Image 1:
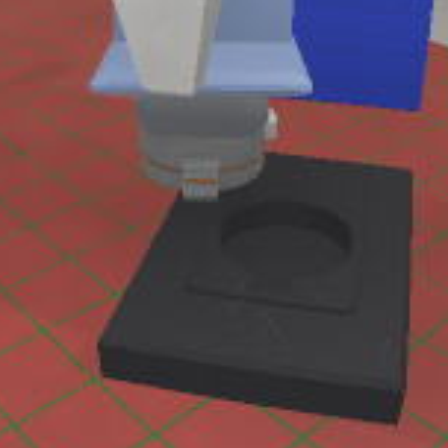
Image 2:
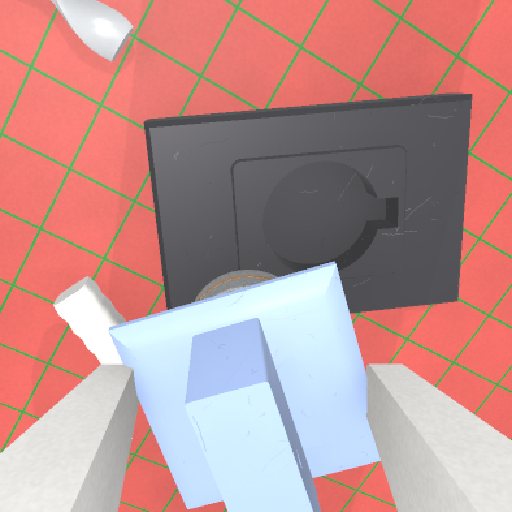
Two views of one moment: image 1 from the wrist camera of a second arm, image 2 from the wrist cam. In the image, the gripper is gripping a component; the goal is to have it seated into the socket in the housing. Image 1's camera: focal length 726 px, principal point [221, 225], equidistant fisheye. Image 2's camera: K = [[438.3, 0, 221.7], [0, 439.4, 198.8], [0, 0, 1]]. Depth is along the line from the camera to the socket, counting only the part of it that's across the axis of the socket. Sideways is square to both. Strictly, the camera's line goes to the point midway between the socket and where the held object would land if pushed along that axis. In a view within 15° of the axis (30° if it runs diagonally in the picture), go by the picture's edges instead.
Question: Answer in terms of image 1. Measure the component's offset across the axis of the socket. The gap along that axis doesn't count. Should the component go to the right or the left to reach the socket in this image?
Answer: The right

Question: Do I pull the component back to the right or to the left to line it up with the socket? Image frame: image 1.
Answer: right

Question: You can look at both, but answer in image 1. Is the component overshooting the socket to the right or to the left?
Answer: left

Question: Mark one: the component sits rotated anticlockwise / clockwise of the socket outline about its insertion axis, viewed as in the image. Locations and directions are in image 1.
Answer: anticlockwise

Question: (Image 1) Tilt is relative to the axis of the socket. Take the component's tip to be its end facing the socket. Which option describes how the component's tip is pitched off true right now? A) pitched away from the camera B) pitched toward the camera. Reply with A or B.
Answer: B

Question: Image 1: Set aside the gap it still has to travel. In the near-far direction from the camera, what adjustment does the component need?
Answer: Move it nearer the camera.

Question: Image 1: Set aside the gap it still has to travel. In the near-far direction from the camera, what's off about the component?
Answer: It's too far from the camera.

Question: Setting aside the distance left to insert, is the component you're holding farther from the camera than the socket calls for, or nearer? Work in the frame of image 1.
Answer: Farther
